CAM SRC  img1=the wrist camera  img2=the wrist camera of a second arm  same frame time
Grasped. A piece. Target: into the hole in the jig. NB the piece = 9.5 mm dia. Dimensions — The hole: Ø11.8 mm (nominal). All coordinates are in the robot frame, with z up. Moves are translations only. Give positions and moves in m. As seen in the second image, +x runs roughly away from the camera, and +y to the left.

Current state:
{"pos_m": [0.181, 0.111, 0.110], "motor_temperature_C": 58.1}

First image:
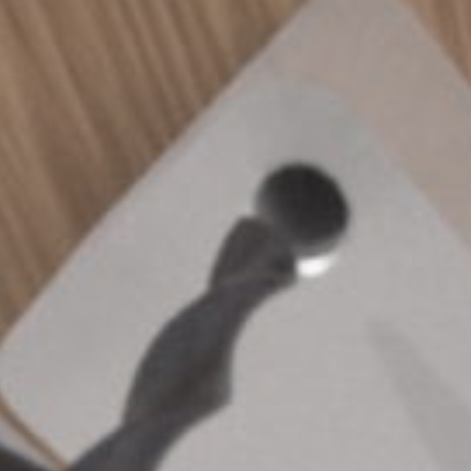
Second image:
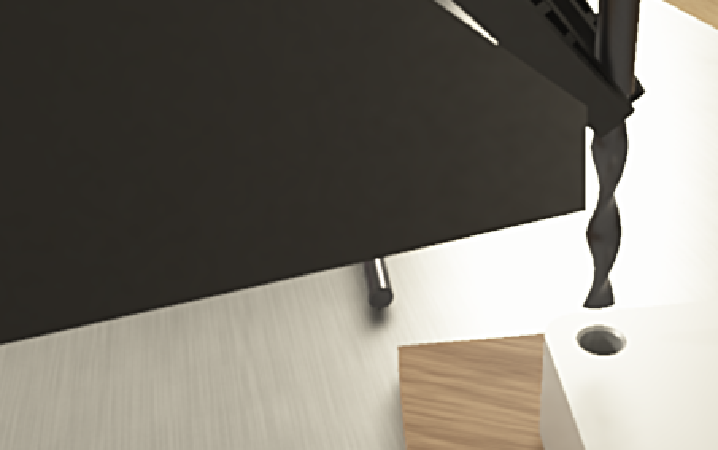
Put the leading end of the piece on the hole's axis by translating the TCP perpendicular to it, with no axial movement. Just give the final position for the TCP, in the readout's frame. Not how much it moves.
[0.181, 0.109, 0.110]

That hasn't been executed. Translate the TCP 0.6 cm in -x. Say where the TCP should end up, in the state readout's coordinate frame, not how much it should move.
[0.175, 0.111, 0.110]
